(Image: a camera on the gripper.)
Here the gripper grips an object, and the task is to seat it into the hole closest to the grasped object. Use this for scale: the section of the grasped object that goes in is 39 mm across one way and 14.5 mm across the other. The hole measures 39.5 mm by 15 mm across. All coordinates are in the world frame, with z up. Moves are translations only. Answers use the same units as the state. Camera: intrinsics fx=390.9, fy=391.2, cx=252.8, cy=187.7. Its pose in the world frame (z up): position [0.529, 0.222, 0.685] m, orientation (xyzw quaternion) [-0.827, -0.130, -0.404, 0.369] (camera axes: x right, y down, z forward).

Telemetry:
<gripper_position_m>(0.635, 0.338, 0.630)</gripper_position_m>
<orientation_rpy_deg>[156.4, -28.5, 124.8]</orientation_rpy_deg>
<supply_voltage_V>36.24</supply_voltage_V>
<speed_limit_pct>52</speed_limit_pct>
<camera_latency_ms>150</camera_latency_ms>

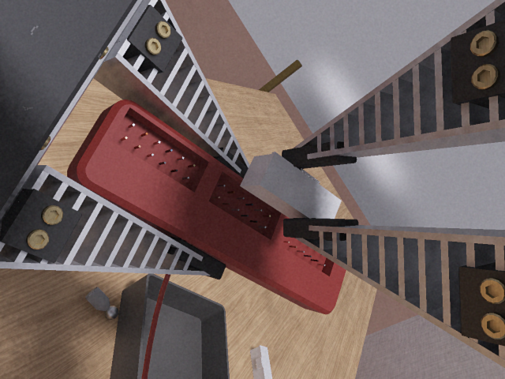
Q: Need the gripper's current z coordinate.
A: 0.630 m
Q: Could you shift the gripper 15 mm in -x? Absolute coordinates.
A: (0.620, 0.338, 0.630)
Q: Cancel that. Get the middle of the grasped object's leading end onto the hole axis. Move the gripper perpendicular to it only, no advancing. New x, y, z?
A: (0.632, 0.331, 0.624)
